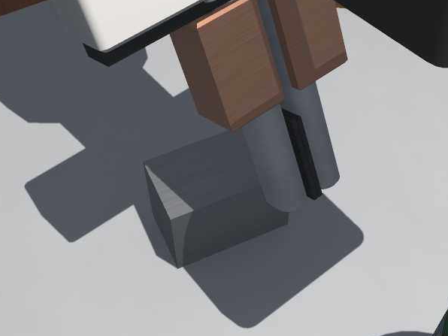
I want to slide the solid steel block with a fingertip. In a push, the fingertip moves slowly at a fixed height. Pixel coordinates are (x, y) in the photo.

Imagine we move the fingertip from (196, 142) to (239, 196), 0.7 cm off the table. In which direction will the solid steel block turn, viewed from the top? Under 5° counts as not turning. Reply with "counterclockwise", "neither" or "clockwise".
clockwise
